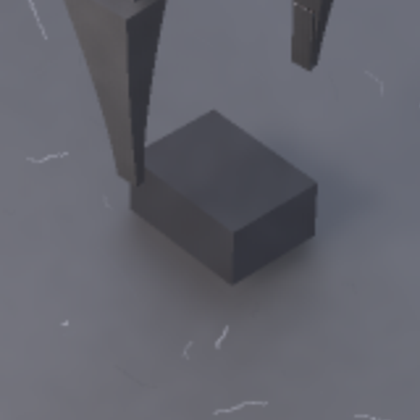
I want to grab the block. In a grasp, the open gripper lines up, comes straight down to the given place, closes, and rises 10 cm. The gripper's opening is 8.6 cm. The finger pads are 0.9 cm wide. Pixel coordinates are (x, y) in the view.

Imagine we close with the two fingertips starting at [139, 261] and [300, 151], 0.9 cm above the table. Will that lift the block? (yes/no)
yes
